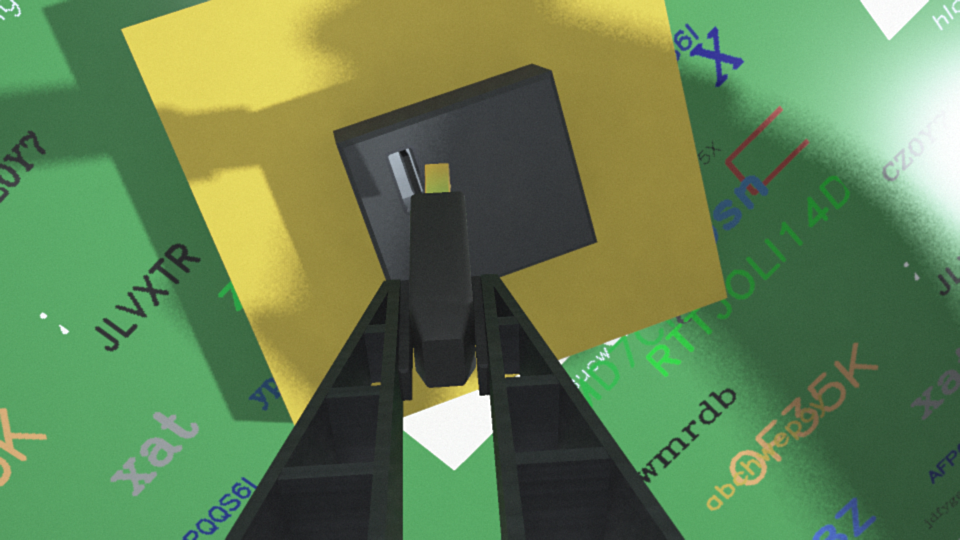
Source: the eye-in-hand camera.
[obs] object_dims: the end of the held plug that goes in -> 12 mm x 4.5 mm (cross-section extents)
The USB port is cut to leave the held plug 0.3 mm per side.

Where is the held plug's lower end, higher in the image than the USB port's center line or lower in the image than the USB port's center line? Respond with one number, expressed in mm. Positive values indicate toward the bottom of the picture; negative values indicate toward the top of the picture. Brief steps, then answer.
Leading end at (438,190), USB port at (409,180)
Gap along the axis ≈ 12.0 mm
Pushed straight in, it lands at (429,177)
Its miss has a component of 2.2 px toward the top of the picture
Scale that way ≈ 4.89 px/mm
Offset = 2.2 / 4.89 = 0.4 mm
So: -0.4
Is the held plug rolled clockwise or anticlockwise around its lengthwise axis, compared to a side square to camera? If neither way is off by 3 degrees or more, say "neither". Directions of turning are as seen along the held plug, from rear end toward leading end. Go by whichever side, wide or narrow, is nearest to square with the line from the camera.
neither
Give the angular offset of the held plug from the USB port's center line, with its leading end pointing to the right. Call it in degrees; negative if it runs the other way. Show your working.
Leading end at (438,190)
30 mm back along its center line: (441,289)
If it were straight, that would be at (467,233)
The difference has a component of 24.0 px to the left
At about 6.22 px/mm, that's 24.0 / 6.22 = 3.9 mm
Its rear end leans asin(3.9 / 30) = 7° that way, so its leading end points to the right
So: 7
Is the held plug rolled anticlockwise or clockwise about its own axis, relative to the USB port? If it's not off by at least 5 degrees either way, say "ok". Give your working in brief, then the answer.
Across its leading end, its midline runs from (426,191) to (450,190)
Matched to the USB port, that would run from (427,193) to (450,187)
So it's rolled about 13° clockwise
So: Clockwise
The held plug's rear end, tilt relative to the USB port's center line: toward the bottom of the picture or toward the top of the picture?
Down
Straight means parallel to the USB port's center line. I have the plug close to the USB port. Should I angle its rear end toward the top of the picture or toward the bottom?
Top
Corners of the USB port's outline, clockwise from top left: (387,155), (411,147), (431,205), (407,213)
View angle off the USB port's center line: 14 degrees
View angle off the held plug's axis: 32 degrees
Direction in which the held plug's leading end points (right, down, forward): [-0.06, -0.60, 0.80]
